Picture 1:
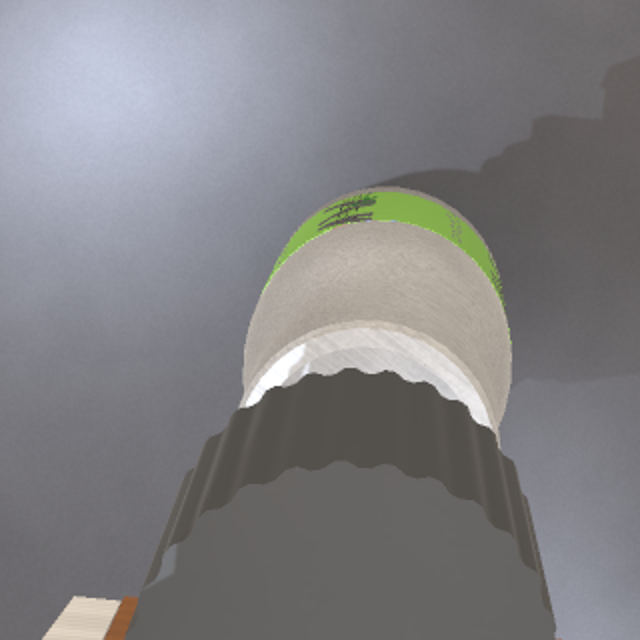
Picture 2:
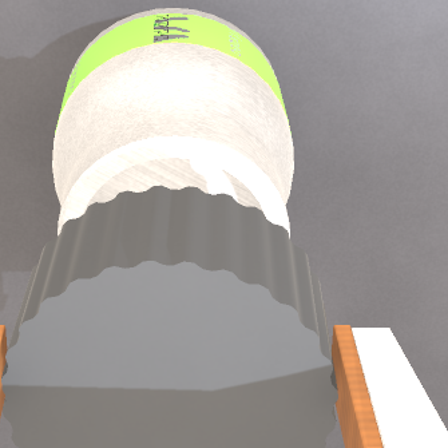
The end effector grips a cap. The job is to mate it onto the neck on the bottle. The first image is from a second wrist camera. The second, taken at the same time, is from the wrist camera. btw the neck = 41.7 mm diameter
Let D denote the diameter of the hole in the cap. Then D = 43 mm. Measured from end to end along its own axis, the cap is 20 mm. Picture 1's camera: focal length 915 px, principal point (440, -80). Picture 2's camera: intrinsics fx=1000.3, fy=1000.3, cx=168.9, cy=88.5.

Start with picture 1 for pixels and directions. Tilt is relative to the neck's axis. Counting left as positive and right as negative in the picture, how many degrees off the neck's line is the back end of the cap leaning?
-3°
